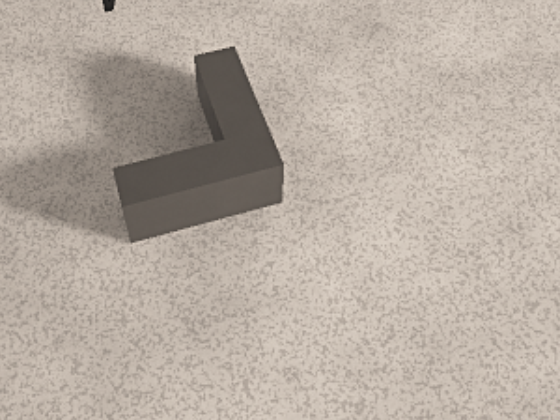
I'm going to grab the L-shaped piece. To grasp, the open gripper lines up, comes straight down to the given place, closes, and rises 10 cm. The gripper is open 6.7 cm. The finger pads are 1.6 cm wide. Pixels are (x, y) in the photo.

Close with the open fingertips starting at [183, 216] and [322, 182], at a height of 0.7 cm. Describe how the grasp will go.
A finger hits the L-shaped piece on the way in.
